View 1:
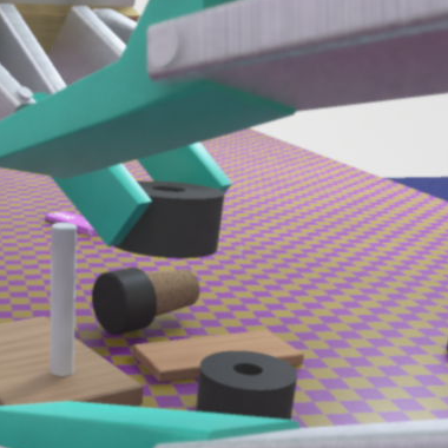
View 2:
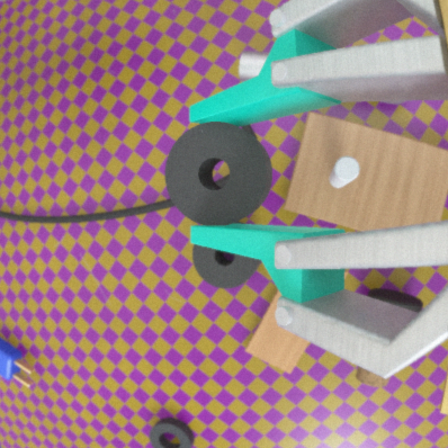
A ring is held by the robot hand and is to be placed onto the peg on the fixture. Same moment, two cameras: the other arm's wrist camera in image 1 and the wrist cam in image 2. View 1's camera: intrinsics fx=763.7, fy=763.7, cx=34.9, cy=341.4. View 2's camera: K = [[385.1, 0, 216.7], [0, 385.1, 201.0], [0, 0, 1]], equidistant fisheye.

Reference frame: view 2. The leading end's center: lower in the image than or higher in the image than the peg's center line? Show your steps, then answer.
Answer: Leading end at (226,174), peg at (347,168)
Gap along the axis ≈ 1.3 mm
Pushed straight on, it lands at (227,174)
Its miss has a component of 4.8 px toward the bottom of the picture
Scale that way ≈ 2.79 px/mm
Offset = 4.8 / 2.79 = 1.7 mm
So: Lower
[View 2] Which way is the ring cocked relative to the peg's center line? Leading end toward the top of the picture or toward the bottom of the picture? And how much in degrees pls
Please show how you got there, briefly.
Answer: Leading end at (226,174)
10 mm back along its center line: (219,174)
If it were straight, that would be at (219,172)
The difference has a component of 1.9 px toward the bottom of the picture
At about 2.93 px/mm, that's 1.9 / 2.93 = 0.6 mm
Its rear end leans asin(0.6 / 10) = 3° that way, so its leading end points toward the top of the picture
So: Up, 3°
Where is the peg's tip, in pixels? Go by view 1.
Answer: (63,225)
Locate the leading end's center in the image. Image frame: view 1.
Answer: (162,245)
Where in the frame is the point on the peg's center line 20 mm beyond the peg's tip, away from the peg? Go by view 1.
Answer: (64,168)
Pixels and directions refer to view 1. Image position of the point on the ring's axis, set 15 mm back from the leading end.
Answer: (167,198)
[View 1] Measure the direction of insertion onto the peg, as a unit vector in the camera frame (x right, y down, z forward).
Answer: [0.00, 0.92, 0.38]
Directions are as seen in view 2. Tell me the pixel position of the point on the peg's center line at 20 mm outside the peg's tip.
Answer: (352,162)
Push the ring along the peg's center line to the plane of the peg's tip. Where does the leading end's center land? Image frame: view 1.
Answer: (162,249)
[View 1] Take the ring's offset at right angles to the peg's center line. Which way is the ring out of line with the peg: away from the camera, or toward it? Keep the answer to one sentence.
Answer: It is out of line toward the camera.
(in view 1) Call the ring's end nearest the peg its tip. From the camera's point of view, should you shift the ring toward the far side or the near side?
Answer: The far side
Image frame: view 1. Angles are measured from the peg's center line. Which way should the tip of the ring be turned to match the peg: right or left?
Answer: Right
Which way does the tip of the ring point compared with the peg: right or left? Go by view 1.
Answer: Left
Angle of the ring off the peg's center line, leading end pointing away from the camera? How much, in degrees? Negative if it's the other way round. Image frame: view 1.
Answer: -3
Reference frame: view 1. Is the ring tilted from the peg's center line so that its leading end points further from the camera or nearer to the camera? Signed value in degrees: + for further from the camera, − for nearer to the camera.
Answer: -3
